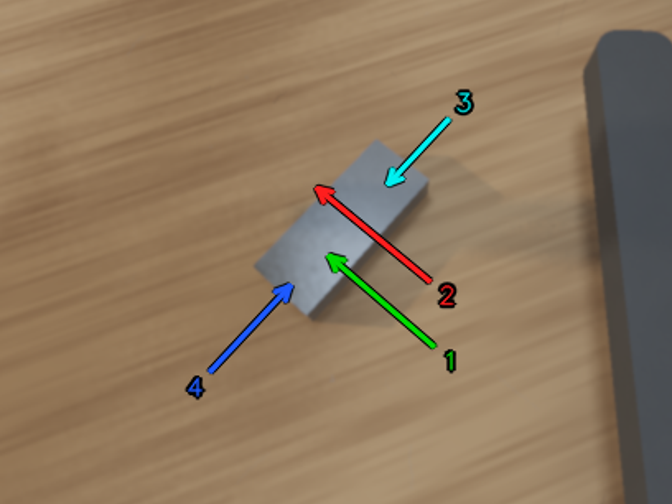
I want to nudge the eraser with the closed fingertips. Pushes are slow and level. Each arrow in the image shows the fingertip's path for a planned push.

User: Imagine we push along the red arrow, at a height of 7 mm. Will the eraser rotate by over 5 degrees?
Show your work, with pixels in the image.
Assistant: The push goes from [429, 280] to [317, 188].
In the image, it goes mostly left.
The center of mass is at [345, 227].
The push's line passes above the center of mass.
Pushing left, above the center of mass, turns it counterclockwise.
Answer: Yes.
